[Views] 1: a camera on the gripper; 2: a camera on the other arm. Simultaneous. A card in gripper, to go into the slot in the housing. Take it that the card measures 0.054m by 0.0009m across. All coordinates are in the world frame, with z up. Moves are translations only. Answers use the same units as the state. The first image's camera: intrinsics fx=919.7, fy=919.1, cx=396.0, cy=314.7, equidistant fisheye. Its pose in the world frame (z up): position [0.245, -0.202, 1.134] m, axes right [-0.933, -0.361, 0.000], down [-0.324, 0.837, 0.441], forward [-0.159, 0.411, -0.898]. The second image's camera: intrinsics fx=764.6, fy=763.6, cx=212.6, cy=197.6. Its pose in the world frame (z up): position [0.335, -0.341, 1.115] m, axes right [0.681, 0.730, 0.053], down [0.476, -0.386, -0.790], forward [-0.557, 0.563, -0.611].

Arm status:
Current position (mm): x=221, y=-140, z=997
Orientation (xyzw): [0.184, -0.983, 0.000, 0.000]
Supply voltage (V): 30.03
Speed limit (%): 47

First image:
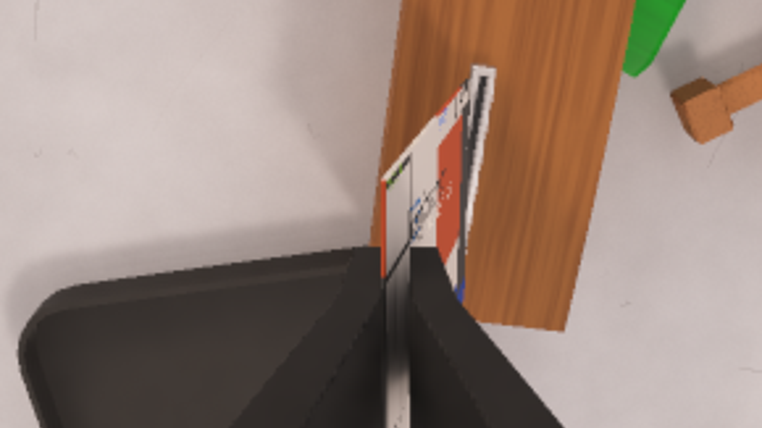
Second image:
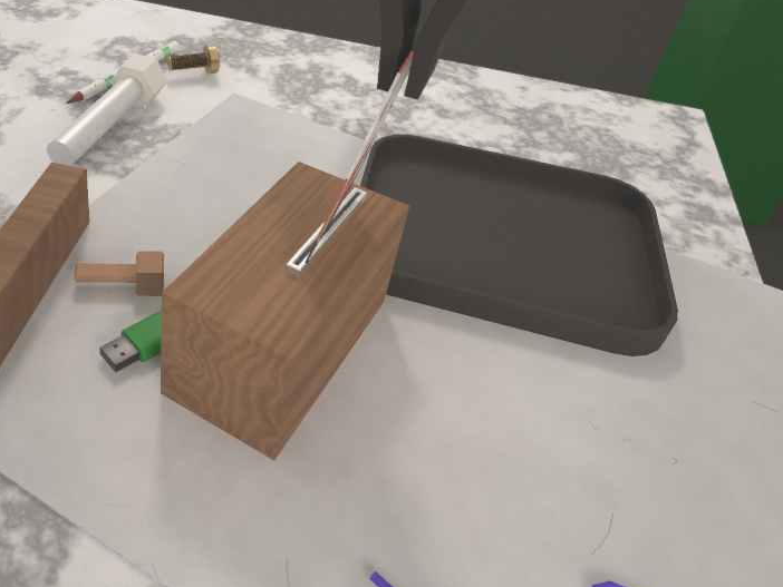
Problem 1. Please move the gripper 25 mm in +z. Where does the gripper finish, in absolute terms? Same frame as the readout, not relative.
x=221, y=-140, z=1022
